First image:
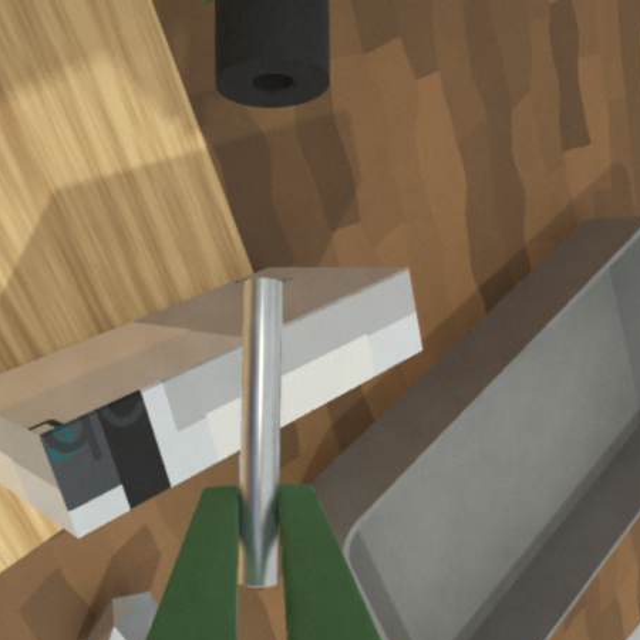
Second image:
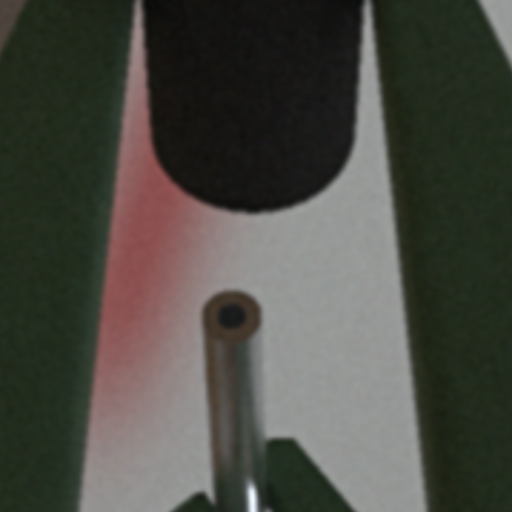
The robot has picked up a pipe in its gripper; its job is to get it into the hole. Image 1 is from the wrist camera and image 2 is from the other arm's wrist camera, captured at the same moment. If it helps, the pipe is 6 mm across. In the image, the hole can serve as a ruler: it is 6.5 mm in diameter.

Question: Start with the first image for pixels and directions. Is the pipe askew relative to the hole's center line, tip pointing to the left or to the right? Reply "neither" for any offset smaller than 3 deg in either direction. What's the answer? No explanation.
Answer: neither

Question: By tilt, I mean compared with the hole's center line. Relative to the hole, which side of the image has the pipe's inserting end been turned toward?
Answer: Right

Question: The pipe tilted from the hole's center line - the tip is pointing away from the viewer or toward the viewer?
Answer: Away

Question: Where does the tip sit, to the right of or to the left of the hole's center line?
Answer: Left

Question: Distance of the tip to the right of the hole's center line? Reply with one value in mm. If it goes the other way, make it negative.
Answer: -1.7

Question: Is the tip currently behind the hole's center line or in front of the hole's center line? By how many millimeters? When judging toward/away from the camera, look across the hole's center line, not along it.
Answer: 1.2 mm behind

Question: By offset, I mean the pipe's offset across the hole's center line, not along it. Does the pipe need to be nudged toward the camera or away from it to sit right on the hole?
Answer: Toward it
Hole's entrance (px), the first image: [272, 84]
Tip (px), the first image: [263, 282]
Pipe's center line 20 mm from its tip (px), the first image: [260, 412]
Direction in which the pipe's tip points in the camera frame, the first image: [0.02, -1.00, 0.07]
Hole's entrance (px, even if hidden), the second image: [252, 125]
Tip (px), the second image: [231, 316]
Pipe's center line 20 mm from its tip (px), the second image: [236, 429]
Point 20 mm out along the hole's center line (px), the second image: [252, 257]
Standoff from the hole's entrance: 30.0 mm
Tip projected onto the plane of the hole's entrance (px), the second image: [228, 126]
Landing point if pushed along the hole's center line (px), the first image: [261, 88]

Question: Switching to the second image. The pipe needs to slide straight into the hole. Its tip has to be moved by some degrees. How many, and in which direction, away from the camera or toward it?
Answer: 4 degrees, toward the camera.

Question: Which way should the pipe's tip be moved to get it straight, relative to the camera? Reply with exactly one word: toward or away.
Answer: toward
